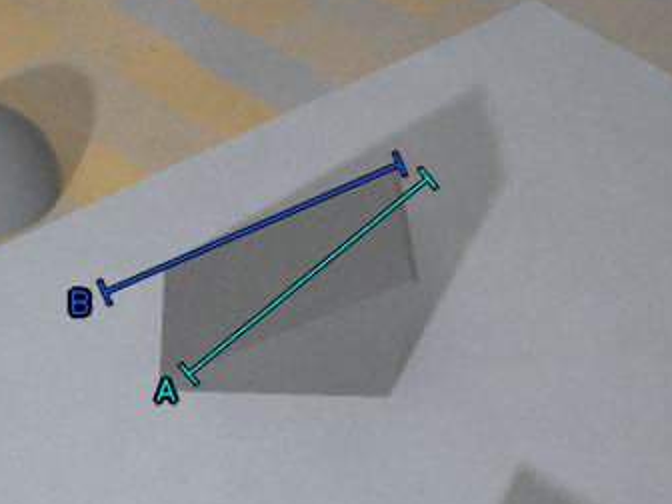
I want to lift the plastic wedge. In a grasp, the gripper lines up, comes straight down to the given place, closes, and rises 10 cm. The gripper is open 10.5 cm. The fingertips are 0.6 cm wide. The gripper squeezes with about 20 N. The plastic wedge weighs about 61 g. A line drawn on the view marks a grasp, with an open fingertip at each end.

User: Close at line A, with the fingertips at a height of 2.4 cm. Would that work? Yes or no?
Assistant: No
